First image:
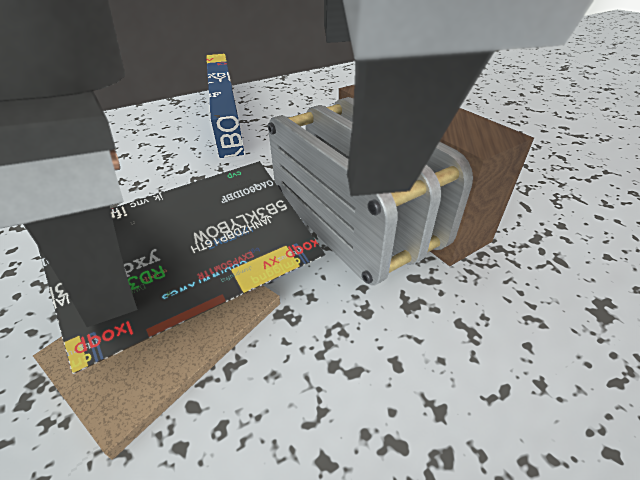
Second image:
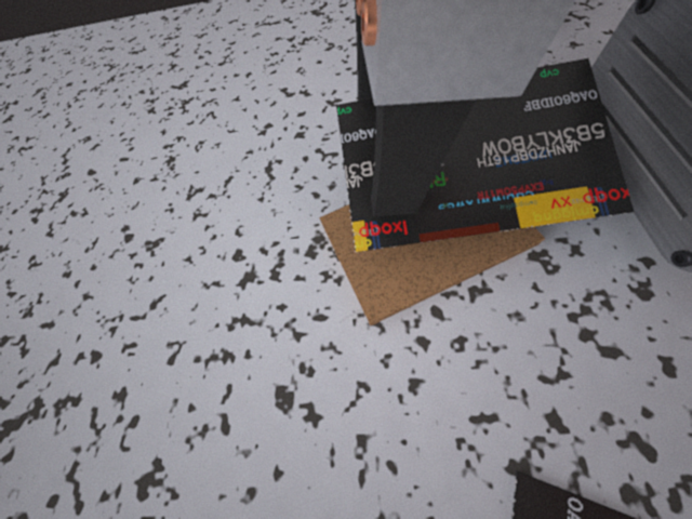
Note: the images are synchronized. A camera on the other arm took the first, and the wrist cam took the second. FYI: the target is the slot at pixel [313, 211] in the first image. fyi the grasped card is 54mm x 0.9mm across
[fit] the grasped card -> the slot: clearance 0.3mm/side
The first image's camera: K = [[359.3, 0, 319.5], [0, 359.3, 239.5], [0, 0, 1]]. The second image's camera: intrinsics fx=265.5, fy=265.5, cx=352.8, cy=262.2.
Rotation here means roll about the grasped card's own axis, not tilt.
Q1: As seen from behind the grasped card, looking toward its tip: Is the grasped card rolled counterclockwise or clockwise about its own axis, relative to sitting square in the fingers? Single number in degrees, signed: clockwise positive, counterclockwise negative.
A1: 17
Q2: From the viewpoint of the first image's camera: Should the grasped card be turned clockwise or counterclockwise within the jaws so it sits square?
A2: counterclockwise
